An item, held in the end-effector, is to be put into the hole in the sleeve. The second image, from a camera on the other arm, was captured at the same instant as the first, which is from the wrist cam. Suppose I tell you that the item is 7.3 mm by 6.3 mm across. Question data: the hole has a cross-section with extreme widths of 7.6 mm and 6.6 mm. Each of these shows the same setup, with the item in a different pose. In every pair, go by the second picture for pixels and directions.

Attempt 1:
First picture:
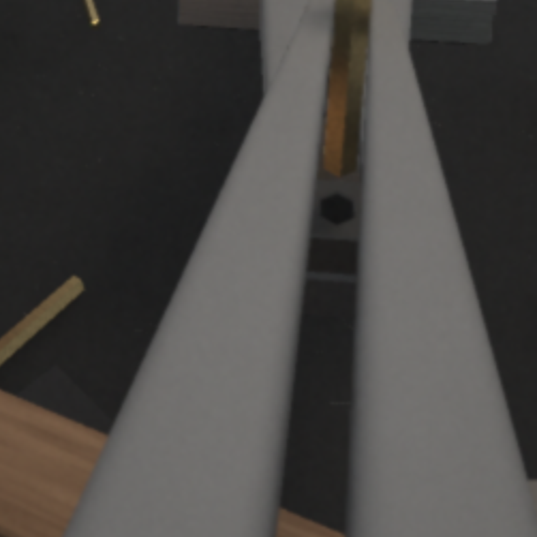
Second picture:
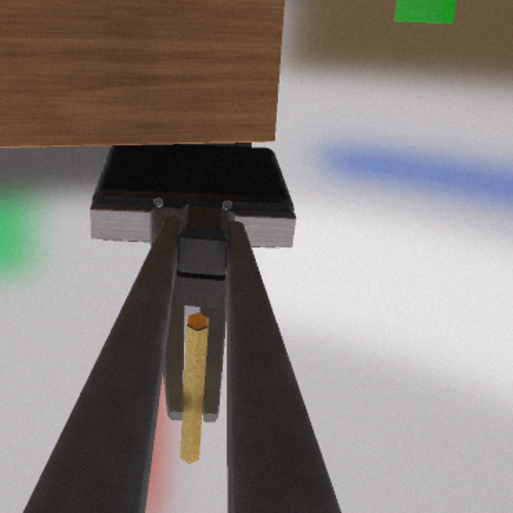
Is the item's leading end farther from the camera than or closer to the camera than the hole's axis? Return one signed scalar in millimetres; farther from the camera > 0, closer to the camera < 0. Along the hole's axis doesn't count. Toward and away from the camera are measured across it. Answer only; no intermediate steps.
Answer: +0.1

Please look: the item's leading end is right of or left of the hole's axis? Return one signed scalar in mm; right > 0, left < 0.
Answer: -0.1

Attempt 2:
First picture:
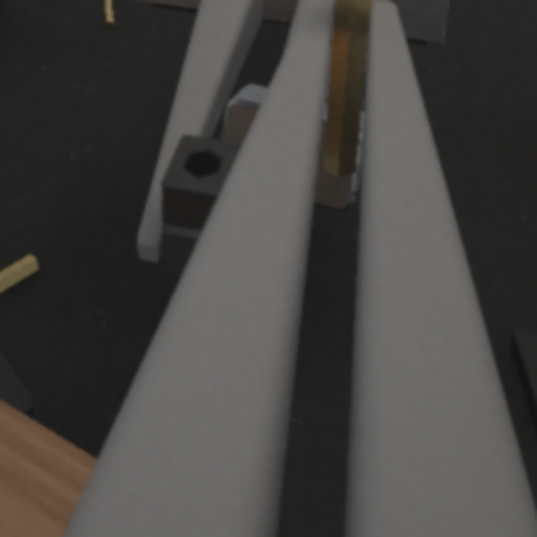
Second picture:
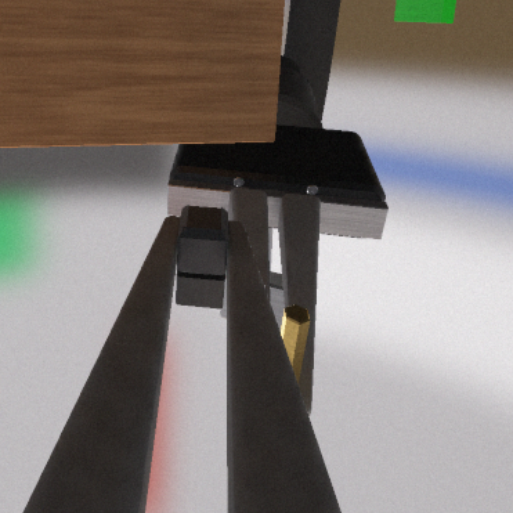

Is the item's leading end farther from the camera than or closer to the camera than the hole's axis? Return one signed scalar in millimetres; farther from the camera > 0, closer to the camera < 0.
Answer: -0.9

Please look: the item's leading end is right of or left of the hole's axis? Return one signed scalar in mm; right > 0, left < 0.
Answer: +26.8
